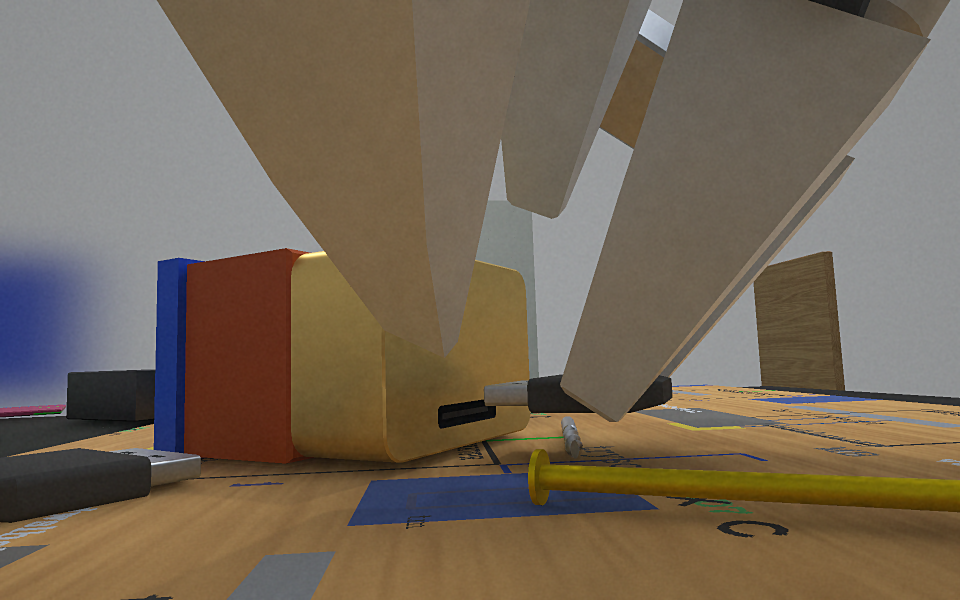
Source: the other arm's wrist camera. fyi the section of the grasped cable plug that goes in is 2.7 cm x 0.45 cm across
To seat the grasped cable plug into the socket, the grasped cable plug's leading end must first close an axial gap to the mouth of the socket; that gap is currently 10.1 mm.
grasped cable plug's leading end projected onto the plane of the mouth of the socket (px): [468, 392]
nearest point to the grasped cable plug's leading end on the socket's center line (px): [505, 412]
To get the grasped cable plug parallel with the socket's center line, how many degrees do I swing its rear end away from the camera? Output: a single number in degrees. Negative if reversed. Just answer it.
-7
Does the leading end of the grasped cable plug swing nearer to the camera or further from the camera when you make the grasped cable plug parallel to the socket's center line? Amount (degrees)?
further, 7°
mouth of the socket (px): [469, 412]
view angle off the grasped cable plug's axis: 70°
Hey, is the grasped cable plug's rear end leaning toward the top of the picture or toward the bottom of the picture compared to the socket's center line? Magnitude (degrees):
up, 1°
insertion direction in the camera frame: [-0.87, 0.08, 0.49]
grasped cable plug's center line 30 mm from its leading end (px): [633, 390]
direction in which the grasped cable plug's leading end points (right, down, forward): [-0.93, 0.07, 0.37]
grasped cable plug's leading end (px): [504, 392]
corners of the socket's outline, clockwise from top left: [437, 406], [495, 397], [496, 417], [438, 429]
